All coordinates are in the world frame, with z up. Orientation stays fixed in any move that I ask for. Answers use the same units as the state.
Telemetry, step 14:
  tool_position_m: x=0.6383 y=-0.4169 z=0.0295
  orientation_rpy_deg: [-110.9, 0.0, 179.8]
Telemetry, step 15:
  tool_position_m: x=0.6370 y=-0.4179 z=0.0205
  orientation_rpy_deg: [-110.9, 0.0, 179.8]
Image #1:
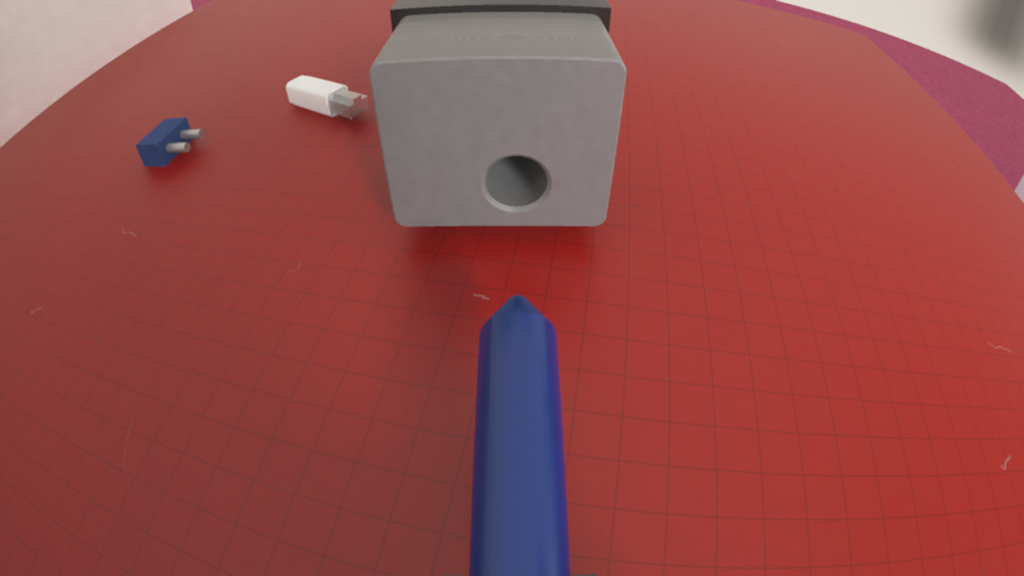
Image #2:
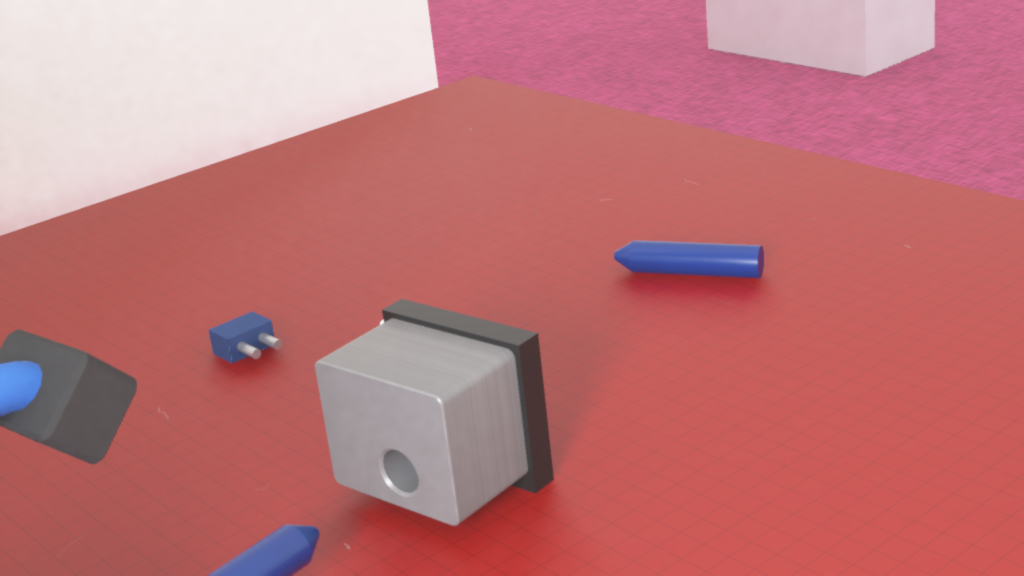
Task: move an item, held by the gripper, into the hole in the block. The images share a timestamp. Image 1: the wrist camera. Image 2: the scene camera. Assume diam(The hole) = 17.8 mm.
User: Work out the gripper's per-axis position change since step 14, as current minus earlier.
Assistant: x=-0.0013 y=-0.0010 z=-0.0090

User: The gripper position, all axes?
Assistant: x=0.6370 y=-0.4179 z=0.0205
